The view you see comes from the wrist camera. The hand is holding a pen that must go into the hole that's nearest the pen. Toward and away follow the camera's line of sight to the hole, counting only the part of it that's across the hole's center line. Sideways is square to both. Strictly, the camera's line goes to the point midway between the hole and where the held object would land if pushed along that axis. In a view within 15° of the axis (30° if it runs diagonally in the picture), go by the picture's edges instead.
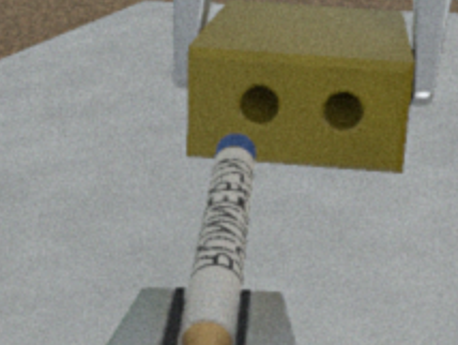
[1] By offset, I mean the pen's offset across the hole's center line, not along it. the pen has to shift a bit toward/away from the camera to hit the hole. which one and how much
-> toward, 5.7 mm

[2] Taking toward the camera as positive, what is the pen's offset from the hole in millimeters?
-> -5.7 mm

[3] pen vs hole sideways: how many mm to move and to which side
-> 1.1 mm, right

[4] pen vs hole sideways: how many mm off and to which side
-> 1.1 mm, left

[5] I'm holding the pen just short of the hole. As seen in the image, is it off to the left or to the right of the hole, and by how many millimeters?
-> To the left, 1.1 mm

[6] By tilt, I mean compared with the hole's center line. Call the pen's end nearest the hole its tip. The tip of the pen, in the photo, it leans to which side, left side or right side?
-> left

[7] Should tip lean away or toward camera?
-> away

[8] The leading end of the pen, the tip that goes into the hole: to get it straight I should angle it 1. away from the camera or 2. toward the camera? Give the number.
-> 1
